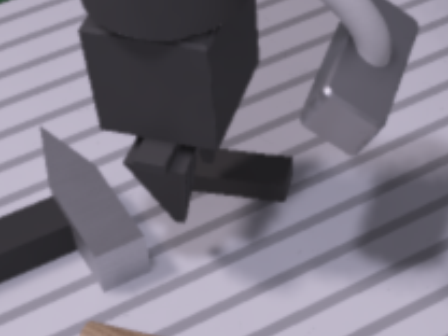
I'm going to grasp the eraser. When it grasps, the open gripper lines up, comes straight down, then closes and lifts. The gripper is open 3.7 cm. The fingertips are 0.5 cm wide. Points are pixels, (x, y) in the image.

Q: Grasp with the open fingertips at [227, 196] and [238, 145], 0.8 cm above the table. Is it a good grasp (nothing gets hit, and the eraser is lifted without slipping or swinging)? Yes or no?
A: Yes
